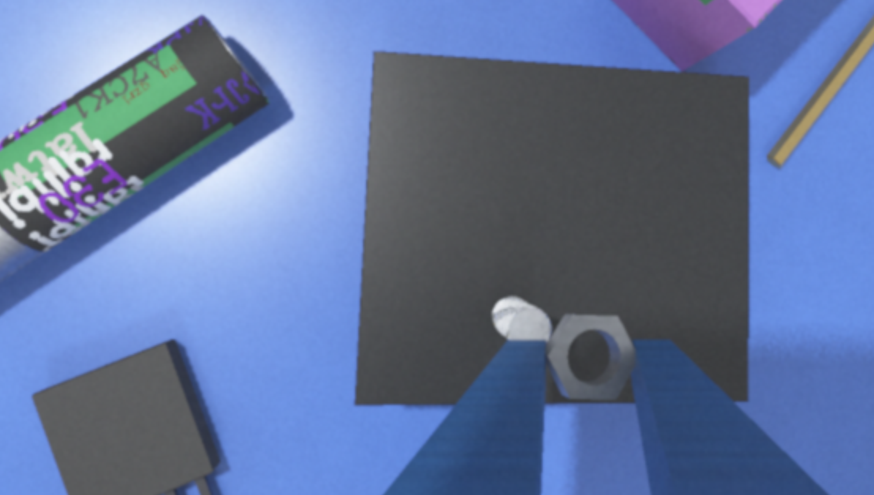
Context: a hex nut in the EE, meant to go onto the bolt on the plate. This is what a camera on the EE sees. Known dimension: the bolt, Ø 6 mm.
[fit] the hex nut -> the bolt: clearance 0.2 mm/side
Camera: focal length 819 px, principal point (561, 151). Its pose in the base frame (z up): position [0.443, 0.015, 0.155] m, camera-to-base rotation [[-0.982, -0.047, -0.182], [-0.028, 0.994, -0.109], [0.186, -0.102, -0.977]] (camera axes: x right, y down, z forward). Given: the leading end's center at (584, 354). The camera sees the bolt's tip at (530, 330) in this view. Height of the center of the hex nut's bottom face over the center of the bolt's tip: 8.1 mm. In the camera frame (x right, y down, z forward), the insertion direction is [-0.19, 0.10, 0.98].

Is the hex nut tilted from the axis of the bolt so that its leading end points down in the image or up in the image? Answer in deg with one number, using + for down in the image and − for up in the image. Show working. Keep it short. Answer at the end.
Leading end at (584, 354)
10 mm back along its center line: (604, 359)
If it were straight, that would be at (603, 367)
The difference has a component of 7.5 px up in the image
At about 9.08 px/mm, that's 7.5 / 9.08 = 0.8 mm
Its back end leans asin(0.8 / 10) = 5° that way, so its leading end points down in the image
Final answer: 5
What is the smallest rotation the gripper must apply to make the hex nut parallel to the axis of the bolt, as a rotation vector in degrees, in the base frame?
[-5, 0, 0]
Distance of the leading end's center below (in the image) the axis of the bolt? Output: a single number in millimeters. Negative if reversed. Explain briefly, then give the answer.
Leading end at (584, 354), bolt at (530, 330)
Gap along the axis ≈ 8.1 mm
Pushed straight on, it lands at (571, 346)
Its miss has a component of 17.0 px down in the image
Scale that way ≈ 7.62 px/mm
Offset = 17.0 / 7.62 = 2.2 mm
Final answer: 2.2
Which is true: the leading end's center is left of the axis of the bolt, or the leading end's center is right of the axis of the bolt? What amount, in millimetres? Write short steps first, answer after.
Leading end at (584, 354), bolt at (530, 330)
Gap along the axis ≈ 8.1 mm
Pushed straight on, it lands at (571, 346)
Its miss has a component of 41.7 px right
Scale that way ≈ 7.38 px/mm
Offset = 41.7 / 7.38 = 5.7 mm
Final answer: right, 5.7 mm
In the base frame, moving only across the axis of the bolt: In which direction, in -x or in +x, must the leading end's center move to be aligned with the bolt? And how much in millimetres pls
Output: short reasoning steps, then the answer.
Move right ≈ -5.7 mm, along [-1.00, -0.03, 0.00]
Move down in the image ≈ -2.2 mm, along [-0.03, 1.00, 0.00]
x: -5.7 × -1.0 + -2.2 × -0.03 = 5.8 mm
Final answer: +x, 5.8 mm
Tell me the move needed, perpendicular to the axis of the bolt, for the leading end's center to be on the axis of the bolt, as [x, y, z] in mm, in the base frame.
[5.7, -2.1, 0.0]
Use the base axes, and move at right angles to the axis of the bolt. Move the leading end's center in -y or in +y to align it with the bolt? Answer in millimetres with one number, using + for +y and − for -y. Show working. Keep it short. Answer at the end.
Move right ≈ -5.7 mm, along [-1.00, -0.03, 0.00]
Move down in the image ≈ -2.2 mm, along [-0.03, 1.00, 0.00]
y: -5.7 × -0.03 + -2.2 × 1.0 = -2.0 mm
Final answer: -2.0
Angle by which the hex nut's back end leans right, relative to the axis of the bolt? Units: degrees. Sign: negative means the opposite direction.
0
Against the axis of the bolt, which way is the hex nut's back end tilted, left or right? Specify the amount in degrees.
0°
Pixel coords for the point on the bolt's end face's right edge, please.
(551, 329)
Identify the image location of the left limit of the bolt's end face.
(508, 330)
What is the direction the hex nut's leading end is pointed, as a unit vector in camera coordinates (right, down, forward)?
[-0.19, 0.18, 0.96]
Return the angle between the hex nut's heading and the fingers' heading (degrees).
22°
